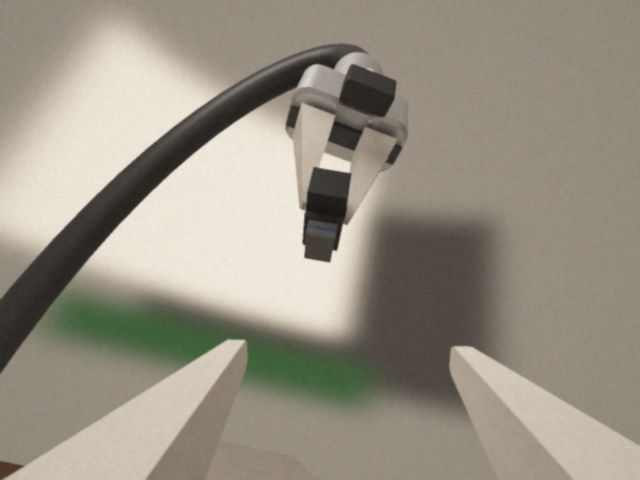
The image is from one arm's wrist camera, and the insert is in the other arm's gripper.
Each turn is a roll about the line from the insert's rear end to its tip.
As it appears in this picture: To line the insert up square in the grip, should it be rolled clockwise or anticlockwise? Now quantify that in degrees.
Clockwise, 11 degrees
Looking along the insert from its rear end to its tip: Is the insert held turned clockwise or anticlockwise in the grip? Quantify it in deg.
Clockwise, 11 degrees
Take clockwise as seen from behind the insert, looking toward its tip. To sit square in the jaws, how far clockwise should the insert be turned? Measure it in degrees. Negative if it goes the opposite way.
-11
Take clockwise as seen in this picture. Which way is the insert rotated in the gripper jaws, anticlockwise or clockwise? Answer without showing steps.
Anticlockwise
